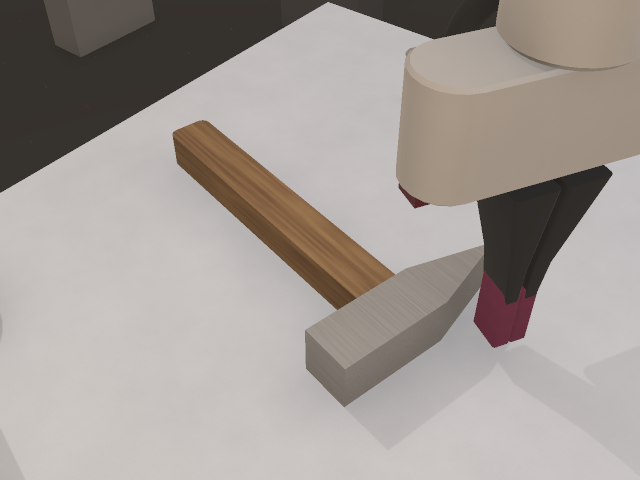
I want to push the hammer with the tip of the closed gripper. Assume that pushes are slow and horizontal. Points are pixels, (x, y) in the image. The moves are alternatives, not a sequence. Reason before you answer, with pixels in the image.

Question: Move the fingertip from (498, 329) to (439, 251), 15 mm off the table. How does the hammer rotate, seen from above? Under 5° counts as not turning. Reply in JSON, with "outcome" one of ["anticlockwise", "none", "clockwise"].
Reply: Center of mass: (382, 309)
Looking along the push, its line passes 51 mm right of the center of mass.
Pushing on the right turns it counterclockwise.
Answer: {"outcome": "anticlockwise"}

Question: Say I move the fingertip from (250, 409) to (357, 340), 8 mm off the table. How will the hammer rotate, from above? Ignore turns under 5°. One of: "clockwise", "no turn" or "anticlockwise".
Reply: Center of mass: (382, 309)
Looking along the push, its line passes 4 mm right of the center of mass.
That leaves almost no lever to turn it.
Answer: no turn
